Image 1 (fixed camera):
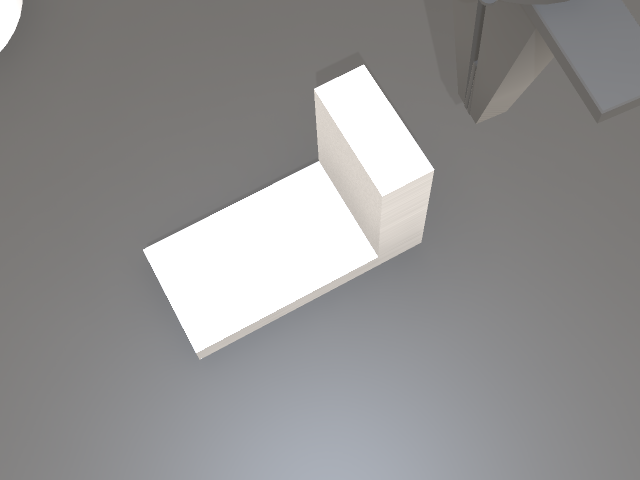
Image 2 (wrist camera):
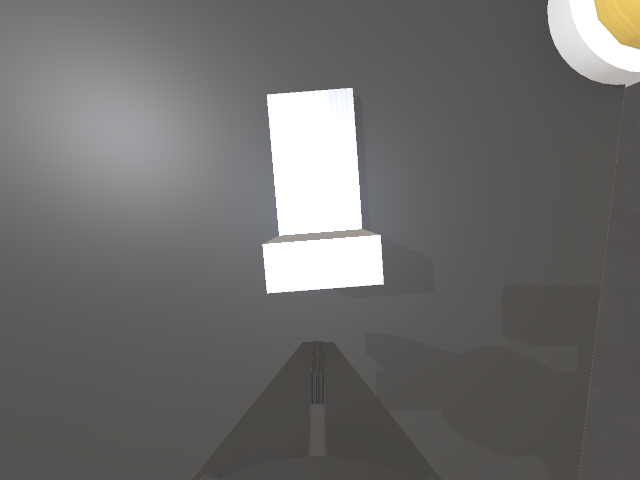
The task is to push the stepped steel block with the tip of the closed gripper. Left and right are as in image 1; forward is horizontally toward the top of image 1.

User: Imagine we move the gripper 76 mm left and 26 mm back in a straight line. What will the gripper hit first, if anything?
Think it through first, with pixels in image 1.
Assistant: Path of the gripper's tip: (481, 104) to (277, 170)
Height above the table: 56 mm to 56 mm
After 27 mm, a finger hits the stepped steel block at (411, 137).
Answer: The stepped steel block
